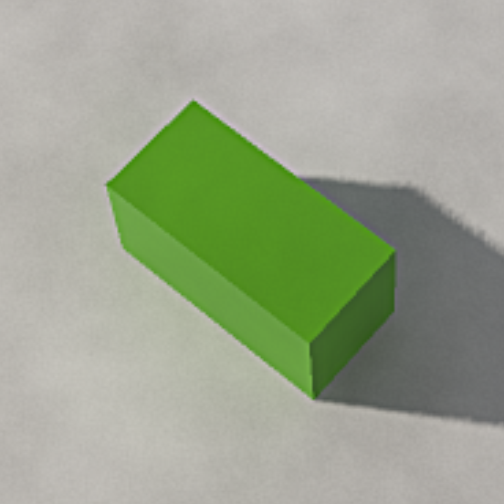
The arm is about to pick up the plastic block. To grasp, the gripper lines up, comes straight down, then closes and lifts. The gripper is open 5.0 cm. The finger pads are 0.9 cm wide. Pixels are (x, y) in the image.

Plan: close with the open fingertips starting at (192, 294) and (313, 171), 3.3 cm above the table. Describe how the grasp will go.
It's held firmly, and lifts cleanly.
